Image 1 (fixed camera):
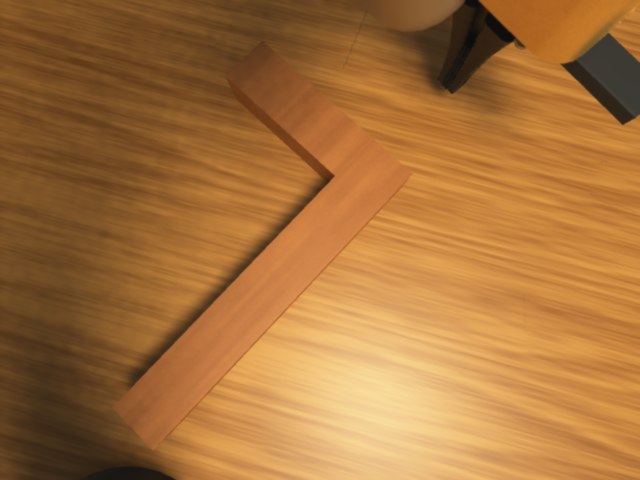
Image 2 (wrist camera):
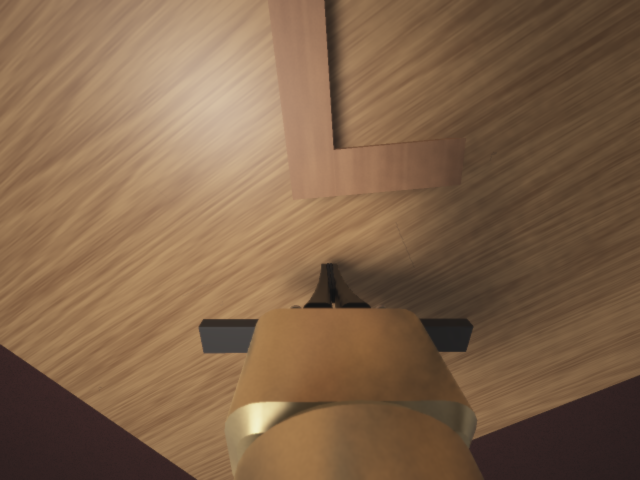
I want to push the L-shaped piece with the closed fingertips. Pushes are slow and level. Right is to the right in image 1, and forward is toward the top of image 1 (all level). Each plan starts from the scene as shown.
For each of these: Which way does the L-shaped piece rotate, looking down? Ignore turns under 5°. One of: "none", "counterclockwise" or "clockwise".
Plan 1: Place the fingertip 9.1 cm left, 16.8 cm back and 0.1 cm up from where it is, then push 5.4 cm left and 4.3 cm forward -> clockwise
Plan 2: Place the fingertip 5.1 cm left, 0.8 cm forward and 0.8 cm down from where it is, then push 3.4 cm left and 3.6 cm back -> counterclockwise
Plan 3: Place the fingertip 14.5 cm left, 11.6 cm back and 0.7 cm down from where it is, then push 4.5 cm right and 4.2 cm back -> counterclockwise
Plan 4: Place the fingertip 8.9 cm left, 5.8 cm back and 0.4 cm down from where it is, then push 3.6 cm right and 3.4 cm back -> clockwise
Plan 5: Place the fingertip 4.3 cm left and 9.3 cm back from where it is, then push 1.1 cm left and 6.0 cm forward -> counterclockwise
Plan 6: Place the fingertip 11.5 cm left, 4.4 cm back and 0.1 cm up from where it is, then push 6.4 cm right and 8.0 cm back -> counterclockwise
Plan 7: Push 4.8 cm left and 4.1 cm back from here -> none
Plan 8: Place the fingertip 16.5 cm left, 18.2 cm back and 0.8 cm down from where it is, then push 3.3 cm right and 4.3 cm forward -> none
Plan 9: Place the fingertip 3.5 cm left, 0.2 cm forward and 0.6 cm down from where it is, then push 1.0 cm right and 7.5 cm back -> clockwise
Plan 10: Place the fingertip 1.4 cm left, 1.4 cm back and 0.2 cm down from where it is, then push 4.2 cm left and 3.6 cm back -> none
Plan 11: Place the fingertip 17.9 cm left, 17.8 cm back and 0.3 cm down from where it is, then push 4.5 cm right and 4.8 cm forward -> none
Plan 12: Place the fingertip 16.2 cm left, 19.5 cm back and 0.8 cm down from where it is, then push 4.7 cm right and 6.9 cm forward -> none
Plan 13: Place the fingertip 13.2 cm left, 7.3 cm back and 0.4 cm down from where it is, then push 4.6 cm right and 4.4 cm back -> counterclockwise
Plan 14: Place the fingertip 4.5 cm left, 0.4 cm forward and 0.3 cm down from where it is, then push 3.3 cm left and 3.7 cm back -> counterclockwise
